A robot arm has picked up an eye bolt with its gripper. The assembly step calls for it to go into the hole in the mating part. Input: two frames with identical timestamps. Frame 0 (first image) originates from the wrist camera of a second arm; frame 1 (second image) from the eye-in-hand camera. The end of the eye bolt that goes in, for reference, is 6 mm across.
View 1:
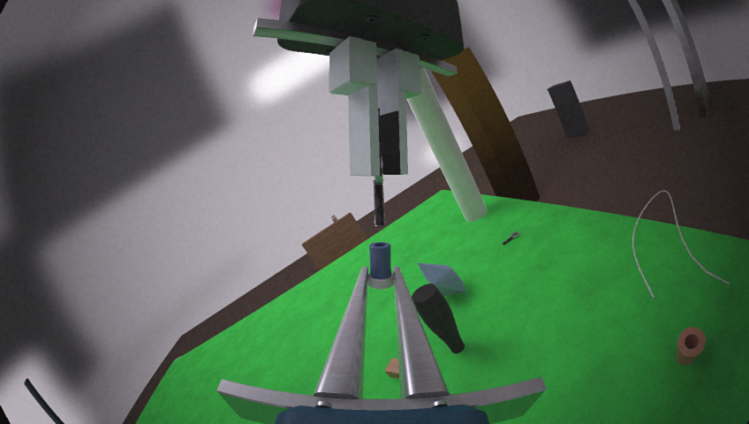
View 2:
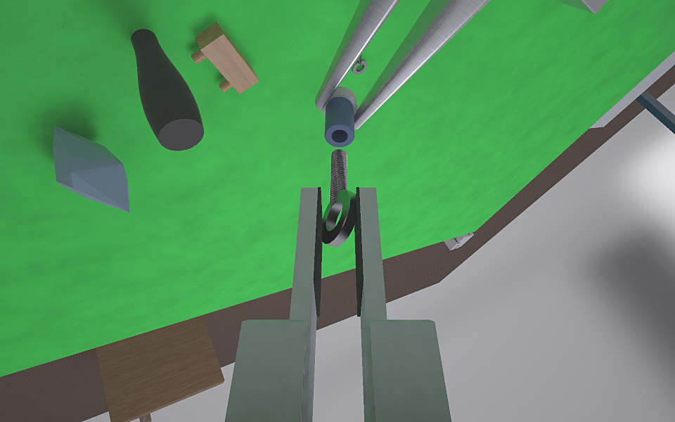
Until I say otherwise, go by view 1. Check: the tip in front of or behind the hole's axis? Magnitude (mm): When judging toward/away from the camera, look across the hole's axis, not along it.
0.1 mm behind

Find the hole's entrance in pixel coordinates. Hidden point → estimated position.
(379, 244)

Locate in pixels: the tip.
(379, 225)

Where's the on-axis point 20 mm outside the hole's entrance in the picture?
(379, 209)

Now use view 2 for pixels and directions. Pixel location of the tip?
(339, 154)

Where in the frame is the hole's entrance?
(339, 136)

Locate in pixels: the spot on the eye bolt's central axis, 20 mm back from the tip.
(338, 193)

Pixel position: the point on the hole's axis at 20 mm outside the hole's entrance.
(339, 170)

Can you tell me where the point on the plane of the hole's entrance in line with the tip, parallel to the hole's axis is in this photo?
(339, 136)

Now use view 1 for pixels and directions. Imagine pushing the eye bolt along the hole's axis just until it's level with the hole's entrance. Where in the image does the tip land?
(380, 244)
